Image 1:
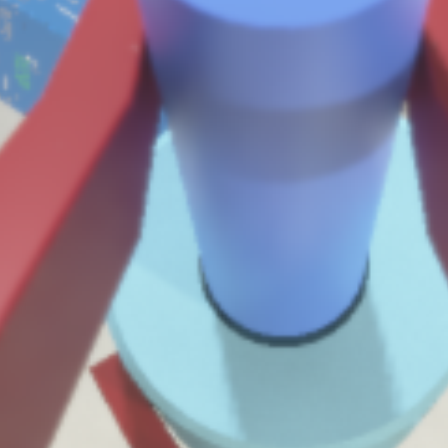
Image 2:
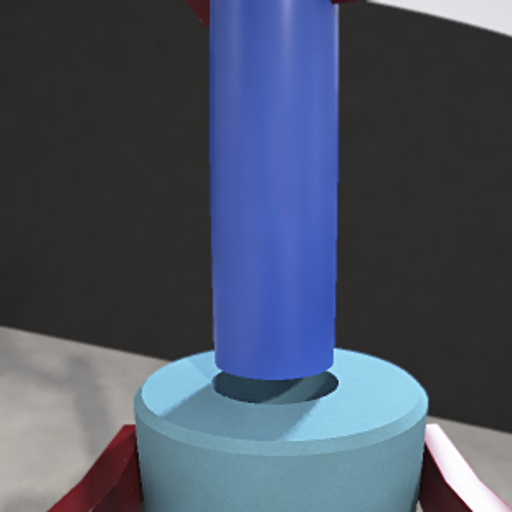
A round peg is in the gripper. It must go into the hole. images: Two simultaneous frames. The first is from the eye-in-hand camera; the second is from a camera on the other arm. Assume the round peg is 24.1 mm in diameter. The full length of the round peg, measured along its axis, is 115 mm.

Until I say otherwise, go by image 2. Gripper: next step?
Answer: It's lined up and straight, so push it straight in.
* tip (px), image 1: (284, 257)
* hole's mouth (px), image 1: (284, 263)
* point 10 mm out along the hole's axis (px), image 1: (284, 248)
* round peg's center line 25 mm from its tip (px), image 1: (283, 213)
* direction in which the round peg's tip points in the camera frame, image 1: [-0.01, 0.46, 0.89]
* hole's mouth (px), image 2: (274, 381)
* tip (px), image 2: (274, 360)
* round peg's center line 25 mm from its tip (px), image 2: (274, 237)
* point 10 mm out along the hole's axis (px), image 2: (274, 334)
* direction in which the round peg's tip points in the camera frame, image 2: [0.00, 0.94, 0.35]
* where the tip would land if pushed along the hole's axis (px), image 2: (274, 381)
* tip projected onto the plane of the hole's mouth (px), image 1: (284, 264)
